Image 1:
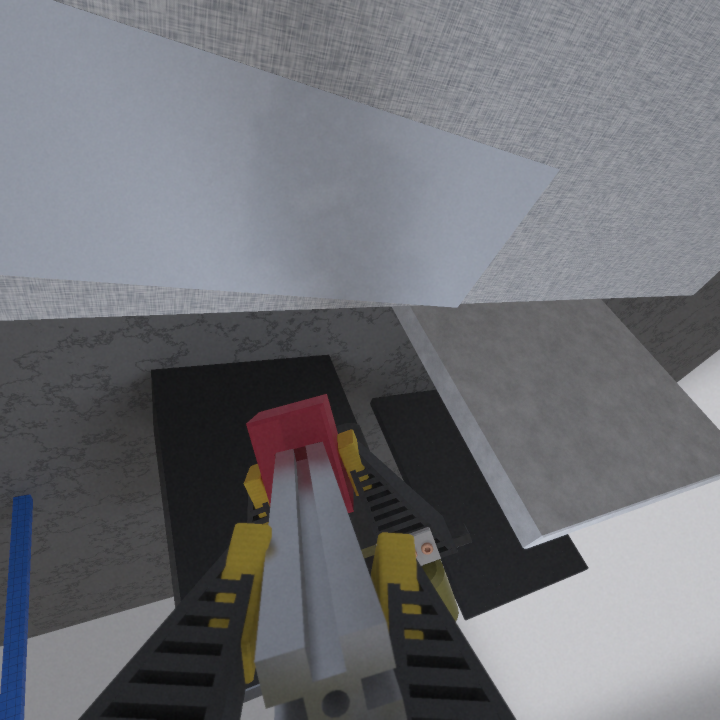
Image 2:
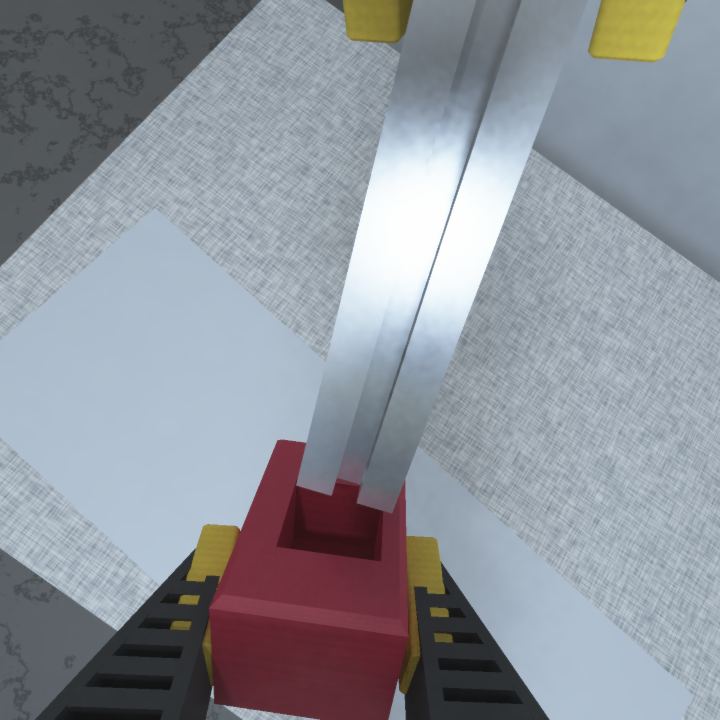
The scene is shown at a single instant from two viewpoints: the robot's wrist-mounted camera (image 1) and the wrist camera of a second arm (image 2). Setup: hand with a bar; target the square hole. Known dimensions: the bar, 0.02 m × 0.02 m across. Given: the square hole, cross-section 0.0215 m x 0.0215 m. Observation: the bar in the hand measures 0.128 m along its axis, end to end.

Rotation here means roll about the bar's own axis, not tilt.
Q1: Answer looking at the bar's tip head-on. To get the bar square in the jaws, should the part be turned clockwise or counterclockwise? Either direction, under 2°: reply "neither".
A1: counterclockwise
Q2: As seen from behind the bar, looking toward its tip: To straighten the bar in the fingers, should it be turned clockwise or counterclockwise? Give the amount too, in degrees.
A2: clockwise, 17°
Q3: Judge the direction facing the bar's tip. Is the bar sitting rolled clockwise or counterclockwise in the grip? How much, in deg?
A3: clockwise, 17°
